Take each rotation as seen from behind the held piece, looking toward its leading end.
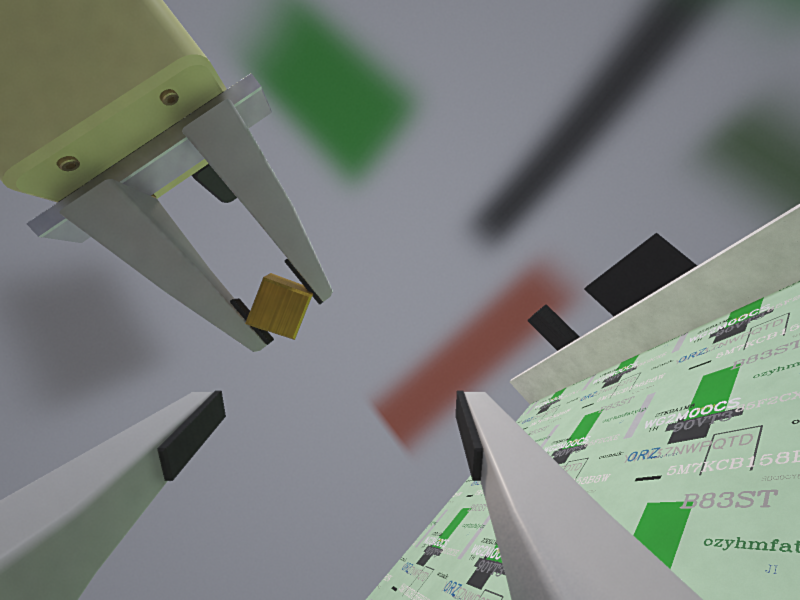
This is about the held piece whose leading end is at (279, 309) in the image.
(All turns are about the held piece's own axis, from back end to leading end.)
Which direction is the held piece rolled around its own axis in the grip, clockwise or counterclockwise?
clockwise
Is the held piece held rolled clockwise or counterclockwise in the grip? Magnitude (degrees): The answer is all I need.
clockwise, 31 deg
